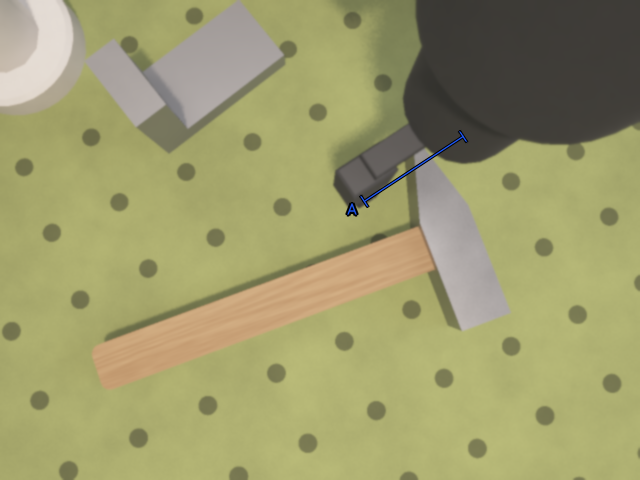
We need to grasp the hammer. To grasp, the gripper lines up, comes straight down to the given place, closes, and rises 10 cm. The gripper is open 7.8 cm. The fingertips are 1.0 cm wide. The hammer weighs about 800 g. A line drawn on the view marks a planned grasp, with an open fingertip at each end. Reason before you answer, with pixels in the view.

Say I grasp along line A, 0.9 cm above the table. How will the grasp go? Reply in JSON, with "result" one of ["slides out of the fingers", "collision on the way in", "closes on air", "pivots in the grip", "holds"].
Open fingertips: (364, 201) and (463, 136)
Way in: clear.
The fingers overlap it by 2.3 cm from their tips.
Width at the pads: 1.3 cm
Once gripped, the pads press on it about 15° from head-on.
Weight: about 800 g
Center of mass: (430, 252), 5.6 cm horizontally from the middle of where it's gripped
That's more twist than the pads can resist.
Answer: {"result": "pivots in the grip"}
